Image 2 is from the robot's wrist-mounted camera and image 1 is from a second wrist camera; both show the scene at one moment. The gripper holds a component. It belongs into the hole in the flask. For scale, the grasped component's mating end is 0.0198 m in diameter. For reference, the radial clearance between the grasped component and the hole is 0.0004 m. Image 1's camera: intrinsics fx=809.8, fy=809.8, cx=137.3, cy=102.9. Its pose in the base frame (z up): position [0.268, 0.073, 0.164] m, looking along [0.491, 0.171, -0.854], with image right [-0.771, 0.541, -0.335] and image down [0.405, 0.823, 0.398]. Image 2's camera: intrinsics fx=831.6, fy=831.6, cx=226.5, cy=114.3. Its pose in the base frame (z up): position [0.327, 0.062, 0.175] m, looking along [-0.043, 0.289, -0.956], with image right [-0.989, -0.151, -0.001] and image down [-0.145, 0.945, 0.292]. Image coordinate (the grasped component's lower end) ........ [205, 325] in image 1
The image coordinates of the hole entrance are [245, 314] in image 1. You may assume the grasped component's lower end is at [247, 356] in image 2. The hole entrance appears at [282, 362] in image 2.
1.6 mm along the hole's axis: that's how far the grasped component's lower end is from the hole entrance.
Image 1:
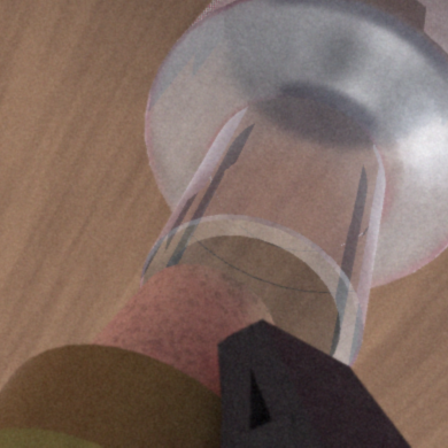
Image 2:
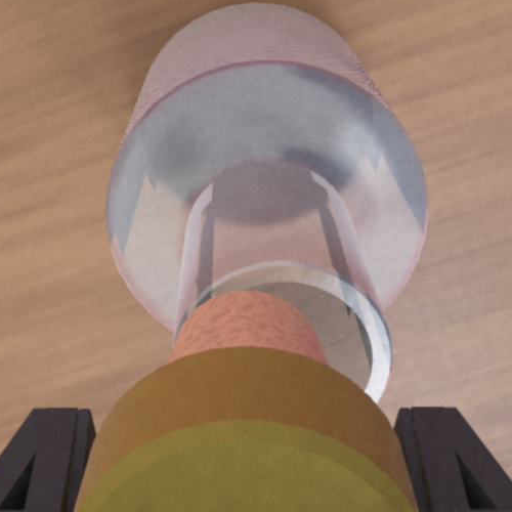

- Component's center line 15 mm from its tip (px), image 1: [157, 422]
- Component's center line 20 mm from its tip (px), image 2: [246, 479]
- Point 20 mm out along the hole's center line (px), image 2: [296, 490]
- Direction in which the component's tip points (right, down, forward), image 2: [0.03, -0.26, 0.97]
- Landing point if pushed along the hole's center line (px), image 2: [246, 348]
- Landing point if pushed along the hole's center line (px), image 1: [208, 317]
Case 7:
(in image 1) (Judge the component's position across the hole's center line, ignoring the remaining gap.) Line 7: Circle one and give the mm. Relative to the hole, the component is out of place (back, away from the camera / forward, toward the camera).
Back, away from the camera, 2 mm
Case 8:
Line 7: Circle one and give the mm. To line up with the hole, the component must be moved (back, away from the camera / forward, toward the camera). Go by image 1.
Forward, toward the camera, 2 mm
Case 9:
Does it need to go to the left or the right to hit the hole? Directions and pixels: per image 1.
right
